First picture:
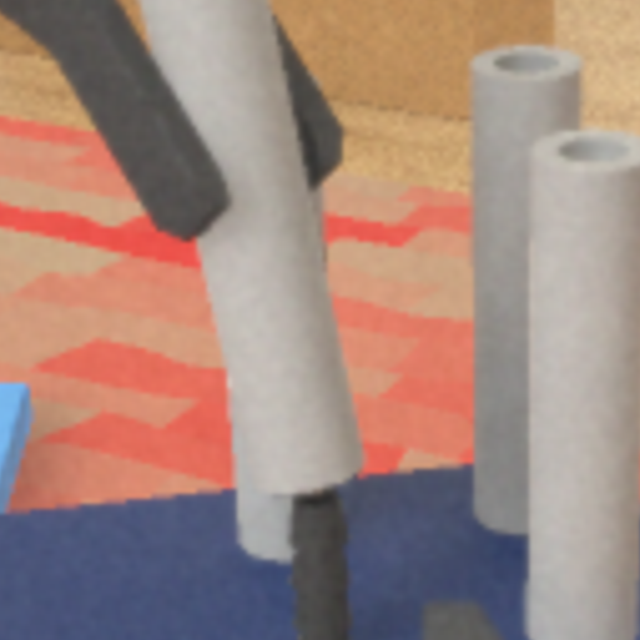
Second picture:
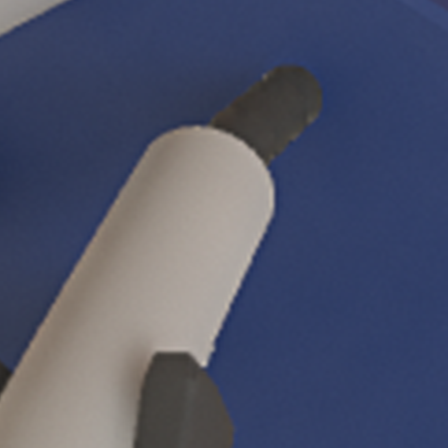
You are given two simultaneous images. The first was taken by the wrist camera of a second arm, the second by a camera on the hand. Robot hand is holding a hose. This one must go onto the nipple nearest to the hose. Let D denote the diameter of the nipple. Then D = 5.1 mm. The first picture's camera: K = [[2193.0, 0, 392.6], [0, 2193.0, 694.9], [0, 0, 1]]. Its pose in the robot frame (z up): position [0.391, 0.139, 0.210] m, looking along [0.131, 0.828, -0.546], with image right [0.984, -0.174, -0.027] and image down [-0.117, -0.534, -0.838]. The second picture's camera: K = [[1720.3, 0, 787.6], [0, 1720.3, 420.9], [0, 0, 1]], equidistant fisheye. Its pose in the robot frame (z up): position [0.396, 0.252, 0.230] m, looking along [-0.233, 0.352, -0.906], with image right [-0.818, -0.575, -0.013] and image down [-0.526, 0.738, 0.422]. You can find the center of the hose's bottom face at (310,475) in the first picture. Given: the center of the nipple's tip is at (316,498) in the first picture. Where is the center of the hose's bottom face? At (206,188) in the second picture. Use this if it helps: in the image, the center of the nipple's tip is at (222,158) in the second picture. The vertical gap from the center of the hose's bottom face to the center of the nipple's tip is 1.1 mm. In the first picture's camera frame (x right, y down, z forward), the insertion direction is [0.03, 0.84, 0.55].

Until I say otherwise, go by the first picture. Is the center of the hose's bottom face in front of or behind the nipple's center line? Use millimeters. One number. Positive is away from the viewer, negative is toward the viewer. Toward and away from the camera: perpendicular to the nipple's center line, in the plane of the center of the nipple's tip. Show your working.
The first picture: leading end at (310,475), nipple at (316,498)
The second picture: leading end at (206,188), nipple at (222,158)
Let g be the gap along the axis, d the offset away from the first picture's camera, and s the offset to the right in the first picture
s ≈ -0.4 mm
In the first picture it looks 1.9 mm out along the axis: 0.88 g + 0.47 d = 1.9
In the second picture it looks 2.1 mm out along the axis: 0.42 g + 0.89 d + 0.16 s = 2.1
Solving: g = 1.2 mm, d = 1.9 mm
So: 1.9

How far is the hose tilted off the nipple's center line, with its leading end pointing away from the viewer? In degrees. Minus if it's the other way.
-9

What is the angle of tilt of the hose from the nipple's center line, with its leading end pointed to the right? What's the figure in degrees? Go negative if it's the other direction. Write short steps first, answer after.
Leading end at (310,475)
30 mm back along its center line: (229,112)
If it were straight, that would be at (291,120)
The difference has a component of 62.2 px to the left
At about 13.12 px/mm, that's 62.2 / 13.12 = 4.7 mm
Its rear end leans asin(4.7 / 30) = 9° that way, so its leading end points to the right
So: 9
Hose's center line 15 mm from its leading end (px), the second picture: (138,316)
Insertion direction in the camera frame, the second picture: [0.01, -0.42, 0.91]
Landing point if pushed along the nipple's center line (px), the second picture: (212,182)
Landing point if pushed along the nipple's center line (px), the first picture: (310,487)
